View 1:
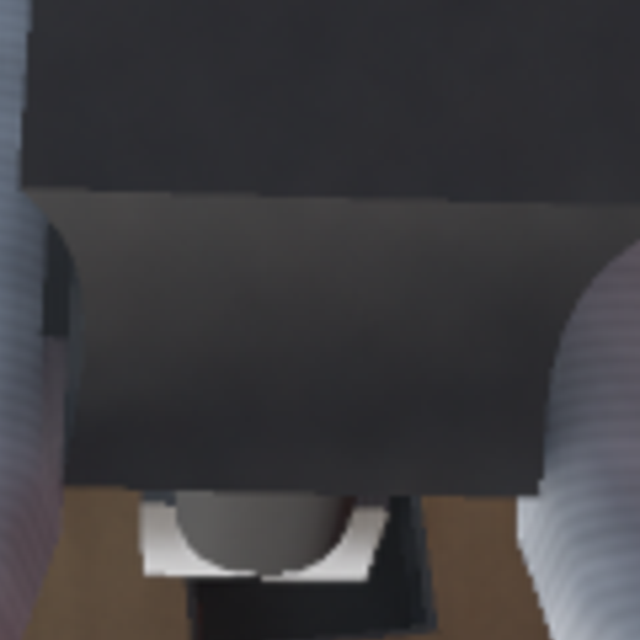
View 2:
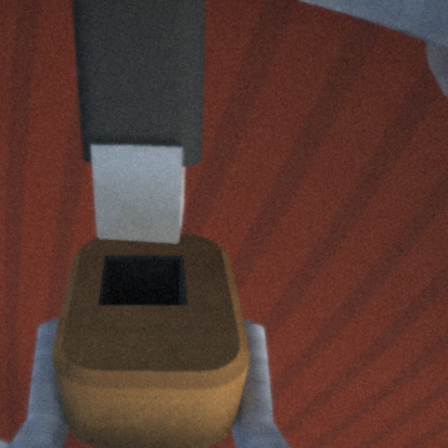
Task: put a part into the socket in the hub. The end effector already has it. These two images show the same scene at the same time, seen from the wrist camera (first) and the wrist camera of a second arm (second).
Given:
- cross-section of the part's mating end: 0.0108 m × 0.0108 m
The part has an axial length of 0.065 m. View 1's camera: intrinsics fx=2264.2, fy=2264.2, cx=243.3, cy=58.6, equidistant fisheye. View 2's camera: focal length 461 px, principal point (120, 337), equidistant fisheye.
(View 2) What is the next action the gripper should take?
Tilt the part's rear end 3° closer to the camera, pivoting on its tip. Roll it 7° counterclockwise, as seen from its rear end. Move the part 2.5 mm farther from the camera. Then guide it straight in.
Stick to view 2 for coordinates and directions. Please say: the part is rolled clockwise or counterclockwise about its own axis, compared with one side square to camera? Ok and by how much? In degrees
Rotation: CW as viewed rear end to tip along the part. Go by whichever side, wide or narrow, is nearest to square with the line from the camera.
8° clockwise
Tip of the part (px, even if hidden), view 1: (255, 475)
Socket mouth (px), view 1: (302, 527)
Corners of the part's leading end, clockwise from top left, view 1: (155, 375), (358, 380), (357, 576), (149, 571)
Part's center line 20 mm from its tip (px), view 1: (274, 338)
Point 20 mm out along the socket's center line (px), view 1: (305, 415)
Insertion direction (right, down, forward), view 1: [0.02, 0.45, 0.89]
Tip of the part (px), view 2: (143, 223)
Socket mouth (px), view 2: (143, 278)
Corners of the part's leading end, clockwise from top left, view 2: (113, 206), (181, 210), (177, 243), (99, 239)
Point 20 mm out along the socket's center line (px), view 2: (141, 160)
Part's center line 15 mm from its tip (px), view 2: (141, 119)
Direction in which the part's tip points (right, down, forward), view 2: [0.04, 0.76, 0.65]
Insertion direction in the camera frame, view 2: [0.04, 0.72, 0.69]
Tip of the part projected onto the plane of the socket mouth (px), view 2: (144, 287)
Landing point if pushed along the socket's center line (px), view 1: (257, 534)
